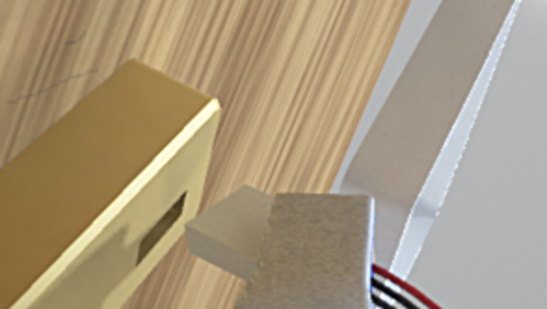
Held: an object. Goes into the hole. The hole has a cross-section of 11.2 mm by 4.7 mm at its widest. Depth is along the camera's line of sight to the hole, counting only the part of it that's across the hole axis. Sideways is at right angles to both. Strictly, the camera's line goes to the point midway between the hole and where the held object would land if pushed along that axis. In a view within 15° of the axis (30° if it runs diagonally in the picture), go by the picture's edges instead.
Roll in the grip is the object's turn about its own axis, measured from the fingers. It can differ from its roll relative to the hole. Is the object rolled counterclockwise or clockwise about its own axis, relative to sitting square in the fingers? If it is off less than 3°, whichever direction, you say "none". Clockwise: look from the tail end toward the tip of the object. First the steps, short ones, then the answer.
Across its tip, its midline runs from (184, 238) to (247, 197)
Square in the fingers, that would run from (184, 235) to (248, 200)
So it's rolled about 5° counterclockwise
Answer: Counterclockwise

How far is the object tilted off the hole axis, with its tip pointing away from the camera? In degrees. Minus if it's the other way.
26

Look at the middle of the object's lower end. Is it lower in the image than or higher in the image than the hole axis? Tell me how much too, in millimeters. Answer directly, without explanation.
Higher, 4.3 mm

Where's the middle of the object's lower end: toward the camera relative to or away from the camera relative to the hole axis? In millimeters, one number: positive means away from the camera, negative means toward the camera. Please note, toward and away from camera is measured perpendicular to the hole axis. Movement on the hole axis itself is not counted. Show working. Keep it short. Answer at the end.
Tip at (217, 217), hole at (161, 227)
Gap along the axis ≈ 4.5 mm
Pushed straight in, it lands at (185, 200)
Its miss has a component of 8.2 px away from the camera
Scale that way ≈ 2.16 px/mm
Offset = 8.2 / 2.16 = 3.8 mm
Answer: 3.8

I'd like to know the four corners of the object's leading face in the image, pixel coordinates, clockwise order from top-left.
(182, 223), (245, 182), (249, 211), (187, 253)

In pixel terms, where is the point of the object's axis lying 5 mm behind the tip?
(246, 231)

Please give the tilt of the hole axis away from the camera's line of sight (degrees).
75°

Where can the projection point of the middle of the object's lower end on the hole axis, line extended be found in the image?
(194, 245)
